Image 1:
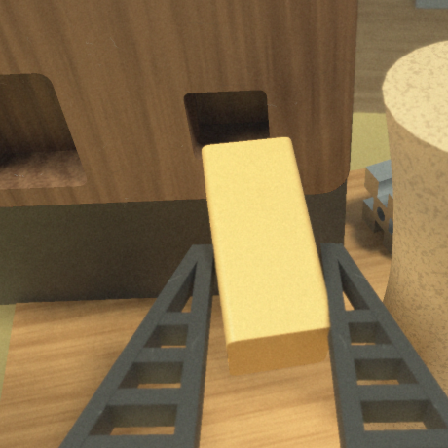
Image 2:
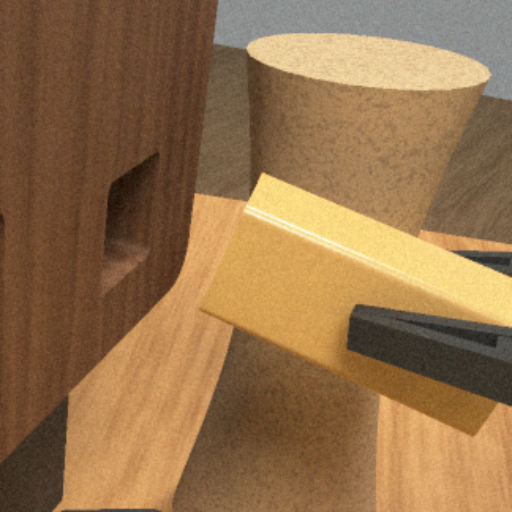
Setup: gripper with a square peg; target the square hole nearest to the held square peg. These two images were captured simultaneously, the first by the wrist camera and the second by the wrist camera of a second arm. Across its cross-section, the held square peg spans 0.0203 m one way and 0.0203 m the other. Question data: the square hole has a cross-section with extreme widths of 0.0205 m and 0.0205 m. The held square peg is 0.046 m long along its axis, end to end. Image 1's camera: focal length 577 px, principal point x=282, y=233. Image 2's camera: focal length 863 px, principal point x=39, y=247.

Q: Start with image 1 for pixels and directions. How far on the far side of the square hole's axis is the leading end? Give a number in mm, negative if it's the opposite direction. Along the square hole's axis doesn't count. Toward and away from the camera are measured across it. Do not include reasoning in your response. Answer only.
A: 0.2
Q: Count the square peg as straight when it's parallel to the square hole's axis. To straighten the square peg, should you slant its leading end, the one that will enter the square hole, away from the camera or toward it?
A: away
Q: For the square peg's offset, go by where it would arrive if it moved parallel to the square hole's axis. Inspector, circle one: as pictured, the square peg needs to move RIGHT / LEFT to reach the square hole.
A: Left
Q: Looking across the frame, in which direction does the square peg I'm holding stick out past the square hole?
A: To the right.
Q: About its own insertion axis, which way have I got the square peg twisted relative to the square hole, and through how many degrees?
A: Clockwise, through 3.9 degrees.
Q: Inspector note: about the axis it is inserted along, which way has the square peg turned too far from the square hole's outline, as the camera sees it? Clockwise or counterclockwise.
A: clockwise
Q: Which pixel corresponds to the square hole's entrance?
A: x=228, y=126
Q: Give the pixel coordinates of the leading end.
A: x=247, y=169
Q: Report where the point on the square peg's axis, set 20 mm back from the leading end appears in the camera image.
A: x=259, y=241
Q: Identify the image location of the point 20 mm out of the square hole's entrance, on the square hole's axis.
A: x=224, y=176
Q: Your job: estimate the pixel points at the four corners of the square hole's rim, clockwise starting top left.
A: x=182, y=93, x=266, y=89, x=271, y=157, x=194, y=160
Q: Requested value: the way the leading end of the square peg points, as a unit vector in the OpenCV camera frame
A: [-0.17, -0.85, 0.50]
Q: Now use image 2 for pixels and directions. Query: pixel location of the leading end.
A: x=231, y=240
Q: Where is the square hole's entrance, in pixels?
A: x=131, y=222
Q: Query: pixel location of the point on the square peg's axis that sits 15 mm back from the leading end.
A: x=315, y=277
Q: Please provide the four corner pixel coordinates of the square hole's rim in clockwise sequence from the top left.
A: x=108, y=184, x=160, y=149, x=150, y=253, x=100, y=298
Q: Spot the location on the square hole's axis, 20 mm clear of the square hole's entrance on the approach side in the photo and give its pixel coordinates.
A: x=243, y=251
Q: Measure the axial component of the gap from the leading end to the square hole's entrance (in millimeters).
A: 16.3
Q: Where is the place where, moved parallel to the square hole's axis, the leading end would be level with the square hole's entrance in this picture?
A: x=142, y=217
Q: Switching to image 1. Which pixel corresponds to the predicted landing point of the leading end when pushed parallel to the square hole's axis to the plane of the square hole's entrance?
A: x=248, y=129
